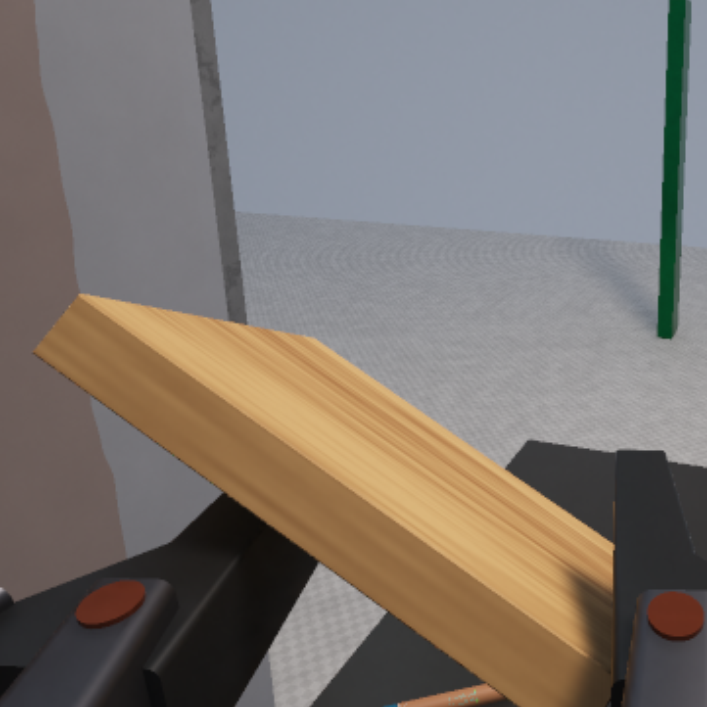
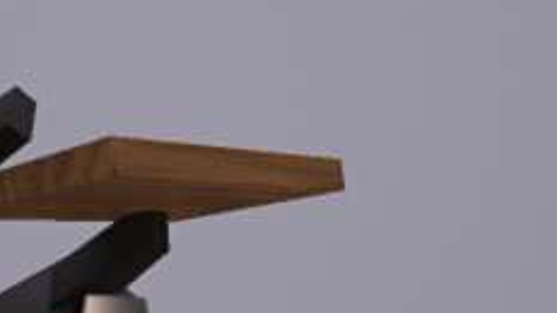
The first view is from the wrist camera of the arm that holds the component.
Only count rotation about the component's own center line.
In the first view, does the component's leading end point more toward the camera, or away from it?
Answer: away
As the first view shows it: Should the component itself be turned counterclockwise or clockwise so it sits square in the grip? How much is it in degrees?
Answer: counterclockwise, 31.9°
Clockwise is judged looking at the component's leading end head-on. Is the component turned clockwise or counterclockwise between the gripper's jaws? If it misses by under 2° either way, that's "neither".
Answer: counterclockwise
